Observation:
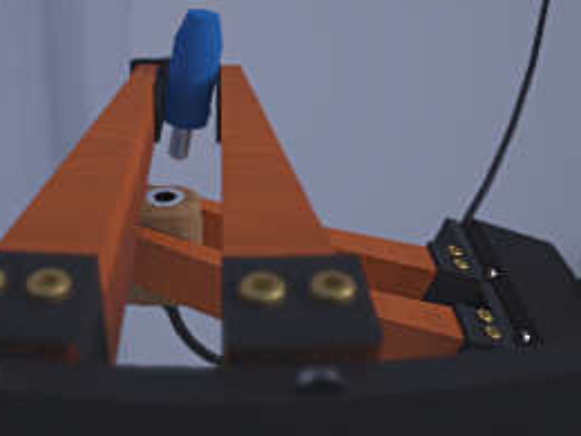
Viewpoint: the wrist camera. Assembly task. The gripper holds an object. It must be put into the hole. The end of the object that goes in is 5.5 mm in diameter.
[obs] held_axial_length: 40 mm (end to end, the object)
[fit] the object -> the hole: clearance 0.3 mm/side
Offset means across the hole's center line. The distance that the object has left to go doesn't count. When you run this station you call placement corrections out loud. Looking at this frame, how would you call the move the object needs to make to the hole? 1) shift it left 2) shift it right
1

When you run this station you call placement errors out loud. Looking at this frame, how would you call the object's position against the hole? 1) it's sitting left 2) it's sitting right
2

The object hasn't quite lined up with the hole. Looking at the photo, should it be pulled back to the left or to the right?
It should be pulled back to the left.

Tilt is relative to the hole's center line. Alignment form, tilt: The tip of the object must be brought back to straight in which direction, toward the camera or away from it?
The tip must be brought back 2.8° toward the camera.

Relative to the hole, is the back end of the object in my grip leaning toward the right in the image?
Yes

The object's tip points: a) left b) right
a
